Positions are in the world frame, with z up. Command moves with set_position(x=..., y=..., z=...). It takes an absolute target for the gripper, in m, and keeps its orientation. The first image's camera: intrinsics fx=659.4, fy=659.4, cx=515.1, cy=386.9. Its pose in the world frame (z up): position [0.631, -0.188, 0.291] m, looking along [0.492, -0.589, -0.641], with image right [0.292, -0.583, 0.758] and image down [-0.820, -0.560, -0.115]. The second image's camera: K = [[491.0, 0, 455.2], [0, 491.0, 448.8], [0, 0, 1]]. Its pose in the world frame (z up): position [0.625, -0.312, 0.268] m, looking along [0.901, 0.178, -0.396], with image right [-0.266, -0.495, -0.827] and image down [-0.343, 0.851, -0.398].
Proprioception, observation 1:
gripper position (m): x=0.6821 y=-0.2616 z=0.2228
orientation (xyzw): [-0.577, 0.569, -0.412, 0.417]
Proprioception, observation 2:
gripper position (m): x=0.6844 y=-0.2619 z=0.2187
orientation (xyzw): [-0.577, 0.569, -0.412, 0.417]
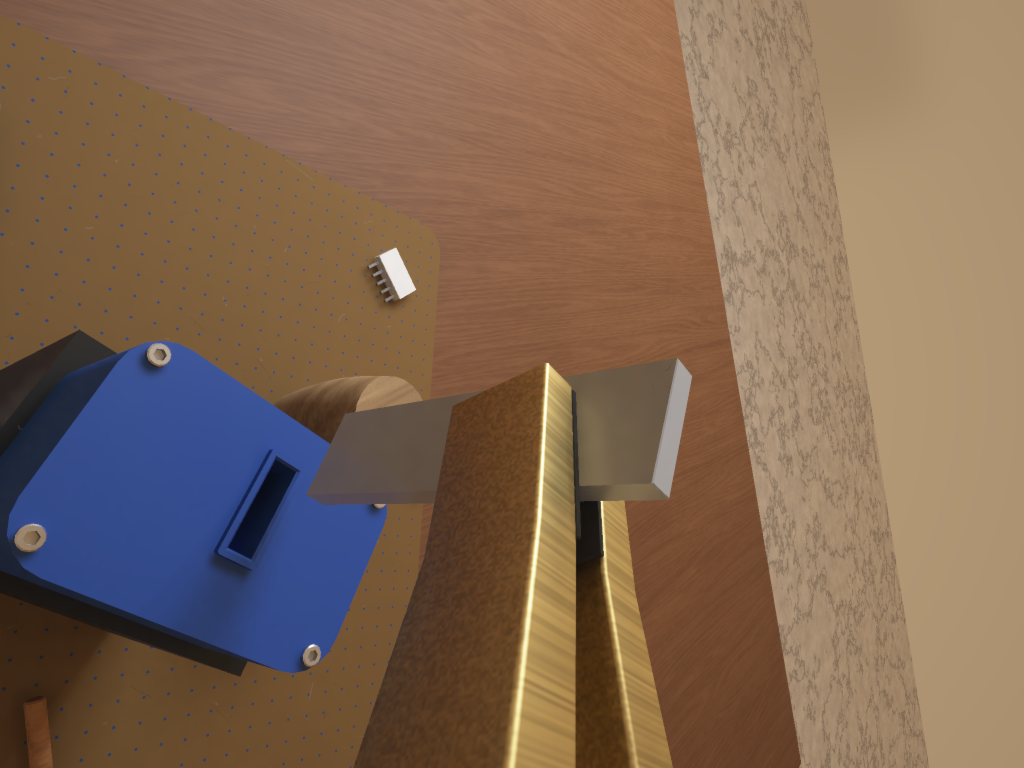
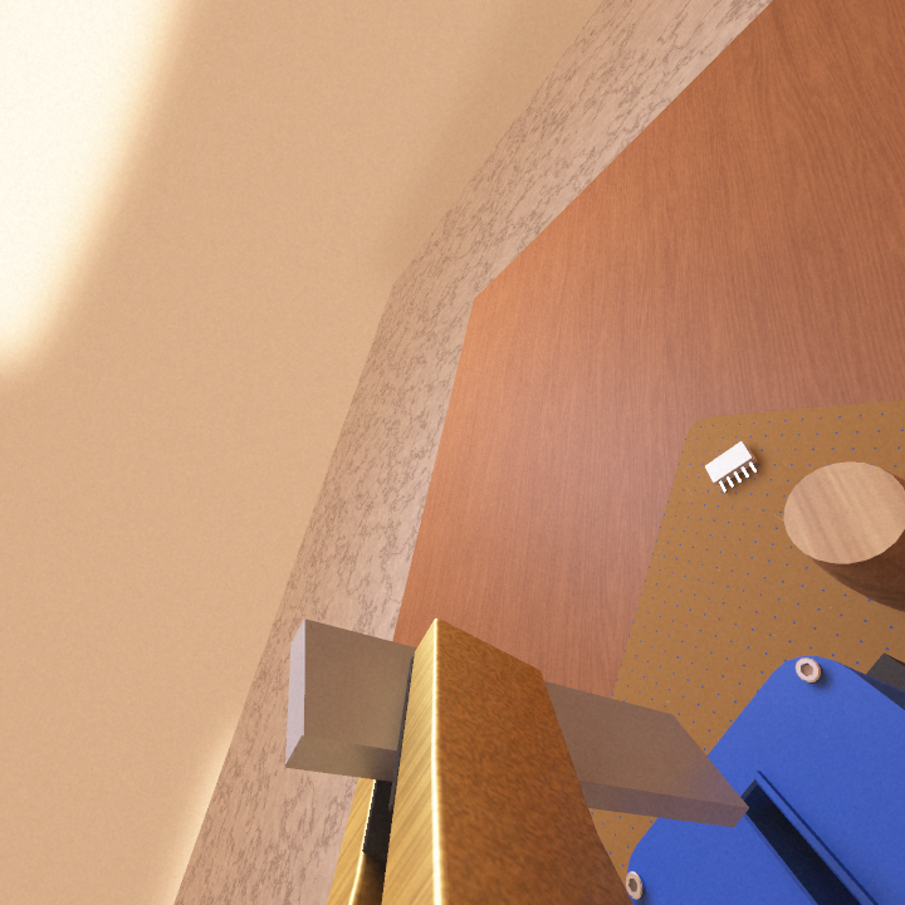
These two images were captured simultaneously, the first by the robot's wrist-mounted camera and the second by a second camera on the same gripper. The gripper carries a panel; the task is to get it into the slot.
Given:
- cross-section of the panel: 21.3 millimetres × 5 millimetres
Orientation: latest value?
[-0.577, 0.569, -0.412, 0.417]
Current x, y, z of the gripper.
x=0.6844 y=-0.2619 z=0.2187
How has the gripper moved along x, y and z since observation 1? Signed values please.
x=0.0023 y=-0.0003 z=-0.0041
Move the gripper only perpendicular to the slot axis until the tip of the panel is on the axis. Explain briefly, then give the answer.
Now at x=0.6844 y=-0.2619 z=0.2187
Move by x=-0.0139 y=0.0022 z=0.0000
x: 0.6844 - 0.0139 = 0.6705
y: -0.2619 + 0.0022 = -0.2597
z: 0.2187 + 0.0000 = 0.2187
Answer: set_position(x=0.6705, y=-0.2597, z=0.2187)
